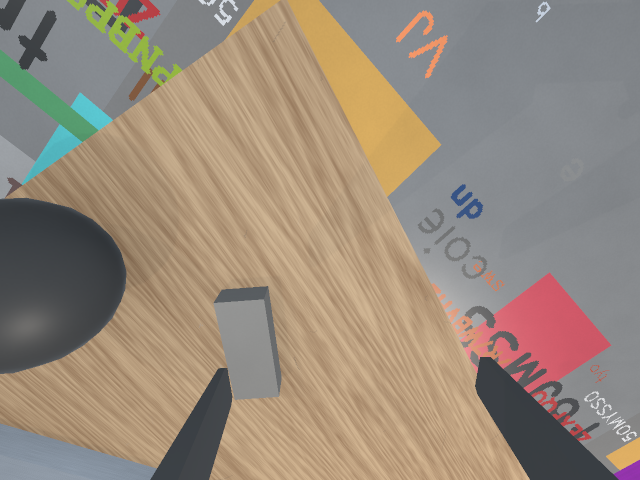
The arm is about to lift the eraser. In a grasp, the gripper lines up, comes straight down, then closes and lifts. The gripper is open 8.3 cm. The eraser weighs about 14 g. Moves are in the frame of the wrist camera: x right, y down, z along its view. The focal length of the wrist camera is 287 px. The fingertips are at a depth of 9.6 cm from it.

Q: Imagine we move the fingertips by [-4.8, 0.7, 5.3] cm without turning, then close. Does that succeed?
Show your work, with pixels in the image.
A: Open fingertips: [170, 344] and [330, 337]
Their height above the table: 0.5 cm
Way in: clear.
The fingers overlap it by 0.8 cm from their tips.
Width at the pads: 2.3 cm
Once gripped, the pads press on it head-on.
Weight: about 14 g
Center of mass: [251, 344], 0.1 cm horizontally from the middle of where it's gripped
The pads can hold that.
Answer: Yes.
